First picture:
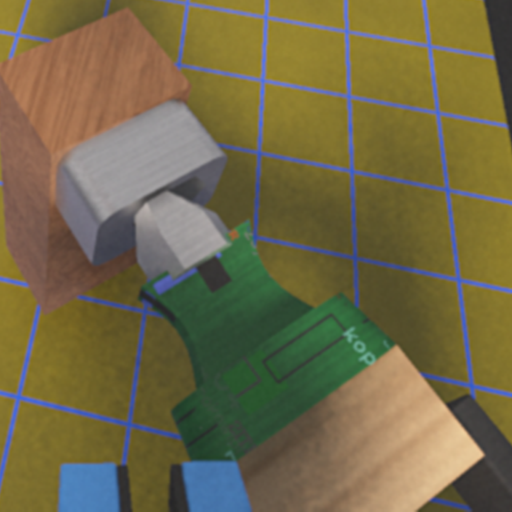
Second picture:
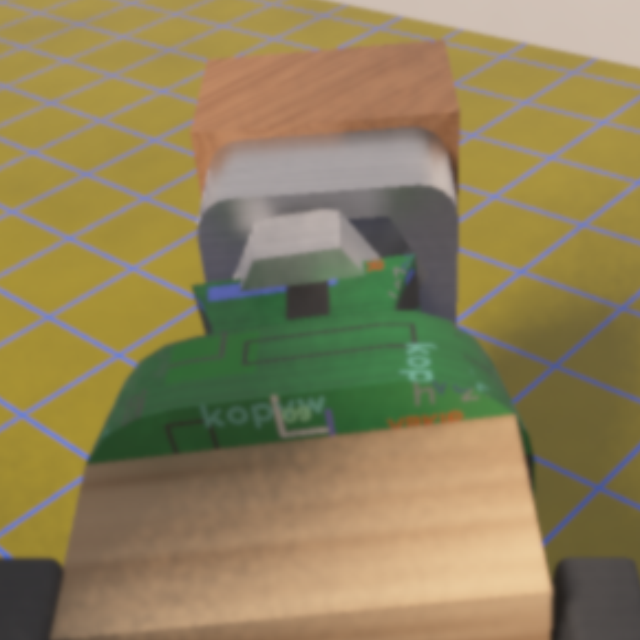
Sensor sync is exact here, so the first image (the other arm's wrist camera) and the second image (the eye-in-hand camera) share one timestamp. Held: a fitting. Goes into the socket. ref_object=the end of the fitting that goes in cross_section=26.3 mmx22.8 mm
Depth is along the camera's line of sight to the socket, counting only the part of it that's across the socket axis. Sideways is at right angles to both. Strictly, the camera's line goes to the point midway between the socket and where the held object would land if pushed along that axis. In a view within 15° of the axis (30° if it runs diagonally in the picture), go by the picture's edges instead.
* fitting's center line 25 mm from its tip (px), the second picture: x=308, y=331
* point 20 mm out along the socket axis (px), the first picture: x=211, y=262
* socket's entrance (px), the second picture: x=352, y=279
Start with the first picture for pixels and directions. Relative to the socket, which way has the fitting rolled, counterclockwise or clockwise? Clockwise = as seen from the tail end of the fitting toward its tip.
counterclockwise
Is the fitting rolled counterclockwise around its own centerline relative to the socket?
yes
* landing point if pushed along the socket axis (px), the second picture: x=308, y=240
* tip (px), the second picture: x=308, y=242
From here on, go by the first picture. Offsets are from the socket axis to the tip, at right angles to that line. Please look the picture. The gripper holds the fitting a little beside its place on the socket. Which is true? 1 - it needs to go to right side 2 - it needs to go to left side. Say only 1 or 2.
1
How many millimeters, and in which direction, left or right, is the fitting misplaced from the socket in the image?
3.6 mm, left
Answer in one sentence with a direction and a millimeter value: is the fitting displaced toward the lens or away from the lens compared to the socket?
It is displaced 10.1 mm toward the lens.
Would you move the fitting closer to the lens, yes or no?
No
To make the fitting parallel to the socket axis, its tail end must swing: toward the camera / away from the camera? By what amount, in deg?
toward, 3°
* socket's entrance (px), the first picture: x=170, y=204
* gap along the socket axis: 0.5 mm
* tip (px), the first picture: x=154, y=204
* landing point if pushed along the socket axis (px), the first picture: x=153, y=202
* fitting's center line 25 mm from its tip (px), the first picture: x=208, y=281
